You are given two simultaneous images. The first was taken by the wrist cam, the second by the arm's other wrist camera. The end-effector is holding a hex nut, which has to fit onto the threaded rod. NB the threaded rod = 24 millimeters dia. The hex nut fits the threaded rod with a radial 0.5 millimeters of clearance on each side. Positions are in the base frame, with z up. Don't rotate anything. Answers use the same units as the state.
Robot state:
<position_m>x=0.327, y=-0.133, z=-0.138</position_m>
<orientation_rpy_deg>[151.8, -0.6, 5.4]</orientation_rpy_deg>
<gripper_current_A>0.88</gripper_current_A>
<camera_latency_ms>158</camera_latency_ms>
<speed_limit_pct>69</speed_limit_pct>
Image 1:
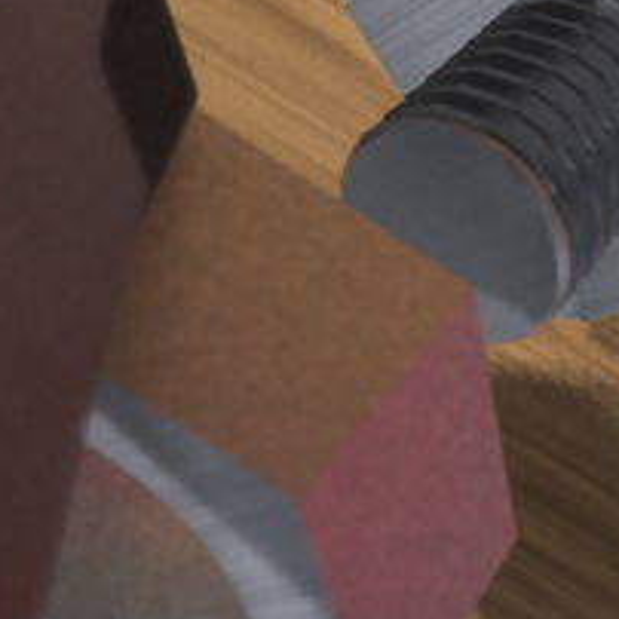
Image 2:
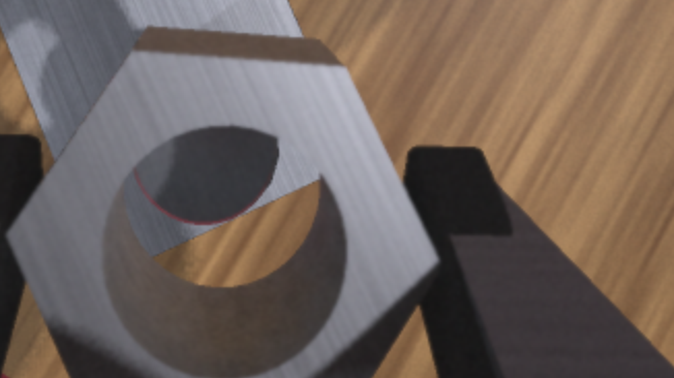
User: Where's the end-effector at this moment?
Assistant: x=0.327, y=-0.133, z=-0.138
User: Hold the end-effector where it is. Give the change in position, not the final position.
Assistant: x=0.000, y=0.000, z=0.000
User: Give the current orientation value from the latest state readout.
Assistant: [151.8, -0.6, 5.4]
